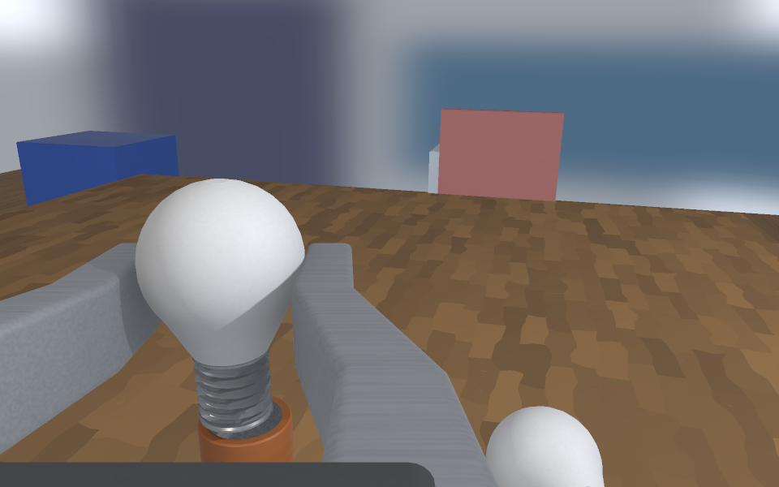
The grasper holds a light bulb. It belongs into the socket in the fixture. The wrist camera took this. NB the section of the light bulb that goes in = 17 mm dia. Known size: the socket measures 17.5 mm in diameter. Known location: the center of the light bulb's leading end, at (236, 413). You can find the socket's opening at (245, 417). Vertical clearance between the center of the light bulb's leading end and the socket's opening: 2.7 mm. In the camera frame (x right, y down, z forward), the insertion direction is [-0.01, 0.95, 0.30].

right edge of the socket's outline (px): (282, 411)
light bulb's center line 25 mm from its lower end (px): (228, 314)
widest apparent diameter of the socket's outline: 76 px
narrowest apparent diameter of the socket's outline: 41 px
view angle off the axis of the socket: 57 deg
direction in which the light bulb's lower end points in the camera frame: [0.00, 0.95, 0.30]
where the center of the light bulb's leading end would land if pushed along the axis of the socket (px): (237, 423)
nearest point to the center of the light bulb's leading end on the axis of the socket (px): (244, 407)
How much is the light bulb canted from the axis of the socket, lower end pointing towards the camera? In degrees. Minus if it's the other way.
0
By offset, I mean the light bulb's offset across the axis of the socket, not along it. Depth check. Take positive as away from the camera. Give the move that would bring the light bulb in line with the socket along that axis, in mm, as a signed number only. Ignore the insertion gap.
+2.2
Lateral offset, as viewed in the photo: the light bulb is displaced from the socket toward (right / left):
Left
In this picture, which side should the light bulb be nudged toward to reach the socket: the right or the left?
It should be nudged toward the right.
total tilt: 1 deg
